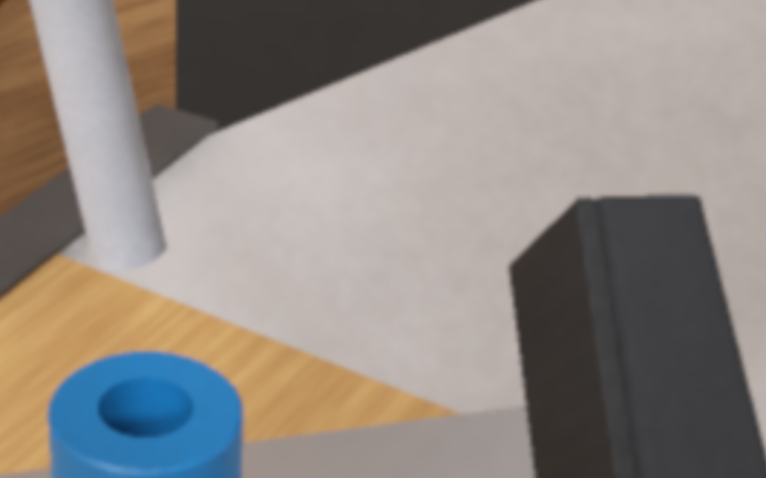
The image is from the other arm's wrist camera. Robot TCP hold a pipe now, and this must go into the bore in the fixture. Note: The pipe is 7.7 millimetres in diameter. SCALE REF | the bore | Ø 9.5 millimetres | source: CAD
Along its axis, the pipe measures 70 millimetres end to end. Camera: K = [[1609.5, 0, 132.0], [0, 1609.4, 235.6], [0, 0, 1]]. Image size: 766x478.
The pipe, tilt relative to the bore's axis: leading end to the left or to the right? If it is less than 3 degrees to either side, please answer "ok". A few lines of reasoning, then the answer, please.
Leading end at (130, 253)
20 mm back along its center line: (87, 69)
If it were straight, that would be at (127, 77)
The difference has a component of 40.2 px to the left
At about 10.41 px/mm, that's 40.2 / 10.41 = 3.9 mm
Its back end leans asin(3.9 / 20) = 11° that way, so its leading end points to the right
Answer: right
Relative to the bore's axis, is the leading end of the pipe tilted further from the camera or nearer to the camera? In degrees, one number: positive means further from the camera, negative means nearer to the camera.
-9
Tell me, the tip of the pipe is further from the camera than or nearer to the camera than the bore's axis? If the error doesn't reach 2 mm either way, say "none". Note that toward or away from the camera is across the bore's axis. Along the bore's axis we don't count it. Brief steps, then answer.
Leading end at (130, 253), bore at (145, 407)
Gap along the axis ≈ 9.9 mm
Pushed straight in, it lands at (131, 332)
Its miss has a component of 75.2 px further from the camera
Scale that way ≈ 5.94 px/mm
Offset = 75.2 / 5.94 = 12.7 mm
Answer: further
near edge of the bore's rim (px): (146, 438)
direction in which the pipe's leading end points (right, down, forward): [0.21, 0.90, 0.39]
